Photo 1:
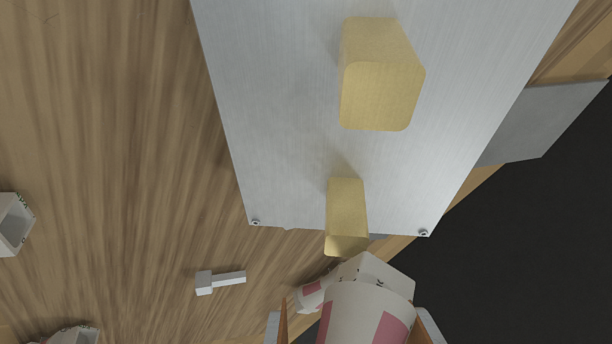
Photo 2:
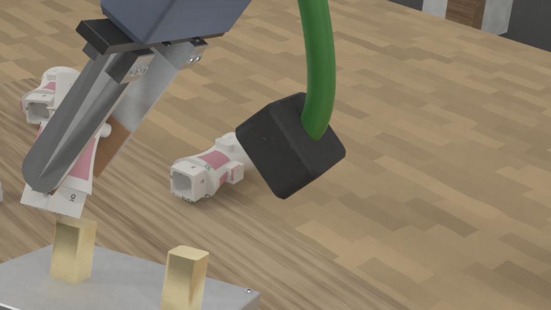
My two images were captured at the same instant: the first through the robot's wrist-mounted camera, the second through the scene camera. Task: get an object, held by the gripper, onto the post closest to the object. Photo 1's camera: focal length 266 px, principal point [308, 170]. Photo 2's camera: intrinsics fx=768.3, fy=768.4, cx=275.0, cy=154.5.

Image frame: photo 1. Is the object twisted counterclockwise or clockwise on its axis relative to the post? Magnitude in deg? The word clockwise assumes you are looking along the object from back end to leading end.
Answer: clockwise, 21.9°

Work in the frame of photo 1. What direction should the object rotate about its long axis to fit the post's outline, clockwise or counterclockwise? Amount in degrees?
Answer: counterclockwise, 21.9°

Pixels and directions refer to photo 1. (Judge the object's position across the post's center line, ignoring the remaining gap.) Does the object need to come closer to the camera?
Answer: Yes.

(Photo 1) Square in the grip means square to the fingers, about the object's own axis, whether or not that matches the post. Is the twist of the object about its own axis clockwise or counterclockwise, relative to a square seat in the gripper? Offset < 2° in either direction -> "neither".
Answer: clockwise

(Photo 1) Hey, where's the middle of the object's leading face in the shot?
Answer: [374, 273]

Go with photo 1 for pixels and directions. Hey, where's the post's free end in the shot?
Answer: [345, 247]

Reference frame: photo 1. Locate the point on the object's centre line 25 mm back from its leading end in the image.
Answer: [357, 336]

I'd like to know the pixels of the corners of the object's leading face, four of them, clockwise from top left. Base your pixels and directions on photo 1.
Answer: [338, 265], [365, 249], [417, 282], [382, 293]

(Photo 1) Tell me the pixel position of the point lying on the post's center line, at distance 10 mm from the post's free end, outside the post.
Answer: [346, 270]

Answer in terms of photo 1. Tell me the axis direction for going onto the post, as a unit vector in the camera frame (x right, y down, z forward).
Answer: [0.07, -0.71, 0.70]

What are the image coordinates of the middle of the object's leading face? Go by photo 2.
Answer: [49, 211]

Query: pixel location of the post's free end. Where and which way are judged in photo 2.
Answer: [76, 221]

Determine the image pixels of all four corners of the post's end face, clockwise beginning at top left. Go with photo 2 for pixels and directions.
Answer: [53, 221], [72, 214], [99, 222], [81, 228]

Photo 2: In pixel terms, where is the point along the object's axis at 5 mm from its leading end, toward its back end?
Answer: [52, 202]

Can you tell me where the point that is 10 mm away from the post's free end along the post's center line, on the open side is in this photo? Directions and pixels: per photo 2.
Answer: [78, 203]

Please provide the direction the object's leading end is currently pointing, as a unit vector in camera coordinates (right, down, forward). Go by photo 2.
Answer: [-0.25, 0.96, -0.16]

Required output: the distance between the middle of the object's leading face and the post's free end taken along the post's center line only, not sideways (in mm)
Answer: 6.2 mm

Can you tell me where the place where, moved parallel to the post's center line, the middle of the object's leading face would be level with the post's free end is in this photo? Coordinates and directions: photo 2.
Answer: [48, 222]

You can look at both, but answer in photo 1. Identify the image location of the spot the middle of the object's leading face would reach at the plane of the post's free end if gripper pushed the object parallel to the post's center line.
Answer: [373, 259]

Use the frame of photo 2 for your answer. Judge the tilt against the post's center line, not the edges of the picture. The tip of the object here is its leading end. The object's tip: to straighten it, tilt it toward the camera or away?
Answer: Away, by 17.5°.

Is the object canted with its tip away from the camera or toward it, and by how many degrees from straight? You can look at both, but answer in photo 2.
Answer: Tip toward the camera, 17.5°
